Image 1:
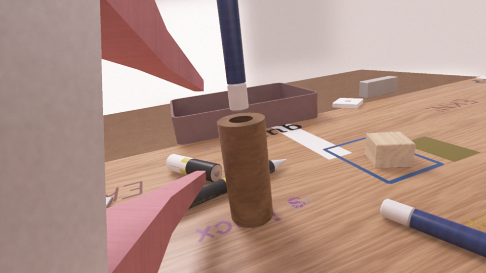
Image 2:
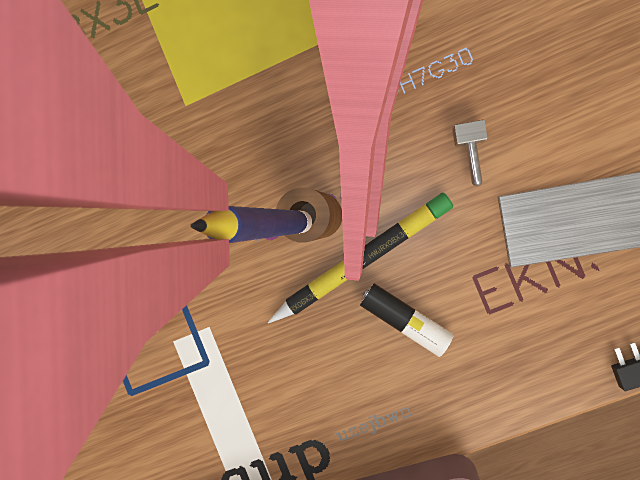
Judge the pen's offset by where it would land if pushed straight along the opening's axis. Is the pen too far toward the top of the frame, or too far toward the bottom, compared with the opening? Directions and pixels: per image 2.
Too far toward the bottom
